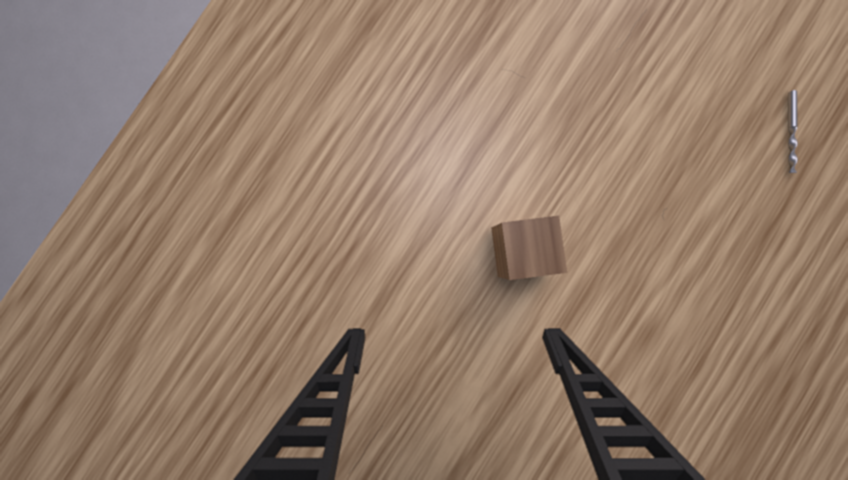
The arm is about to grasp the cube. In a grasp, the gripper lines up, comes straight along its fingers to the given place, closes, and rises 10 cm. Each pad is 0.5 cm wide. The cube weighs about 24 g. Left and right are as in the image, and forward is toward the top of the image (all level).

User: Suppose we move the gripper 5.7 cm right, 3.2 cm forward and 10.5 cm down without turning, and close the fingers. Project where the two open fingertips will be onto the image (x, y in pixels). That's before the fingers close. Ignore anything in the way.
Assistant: (480, 249) and (576, 248)

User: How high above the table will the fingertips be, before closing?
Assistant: 1.2 cm

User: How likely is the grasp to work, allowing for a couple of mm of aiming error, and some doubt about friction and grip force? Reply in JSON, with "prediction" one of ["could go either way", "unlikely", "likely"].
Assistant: {"prediction": "likely"}

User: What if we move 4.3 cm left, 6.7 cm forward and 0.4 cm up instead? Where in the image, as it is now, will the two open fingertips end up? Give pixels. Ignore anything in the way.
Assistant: (241, 141) and (419, 141)

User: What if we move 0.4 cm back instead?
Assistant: (365, 343) and (542, 343)

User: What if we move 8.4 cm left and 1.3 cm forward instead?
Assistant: (127, 294) and (303, 294)

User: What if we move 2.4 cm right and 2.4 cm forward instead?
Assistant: (434, 264) and (610, 264)
